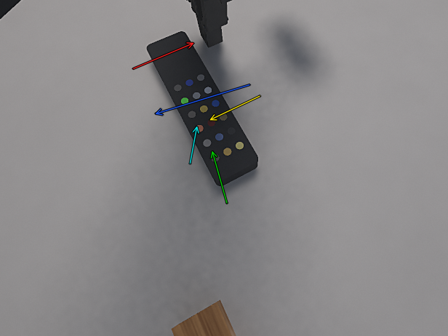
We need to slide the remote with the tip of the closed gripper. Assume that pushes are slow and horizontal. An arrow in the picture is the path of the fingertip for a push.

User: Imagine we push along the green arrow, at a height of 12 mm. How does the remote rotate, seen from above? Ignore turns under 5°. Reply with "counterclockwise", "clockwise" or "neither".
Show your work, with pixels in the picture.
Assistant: The push goes from (226, 203) to (212, 151).
In the picture, it goes mostly up.
The center of mass is at (199, 103).
The push's line passes through the center of mass.
Pushing up, through the center of mass, slides it with almost no turn.
Answer: neither
